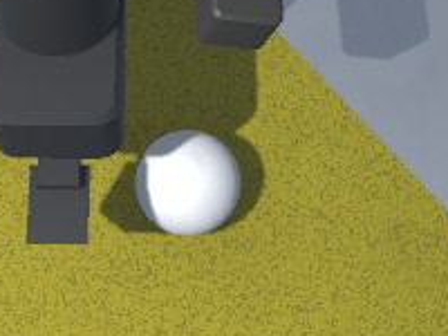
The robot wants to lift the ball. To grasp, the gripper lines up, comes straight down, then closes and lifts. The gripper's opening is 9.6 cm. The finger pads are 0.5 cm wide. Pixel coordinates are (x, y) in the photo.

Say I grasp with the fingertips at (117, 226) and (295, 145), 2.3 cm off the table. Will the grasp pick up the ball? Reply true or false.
true
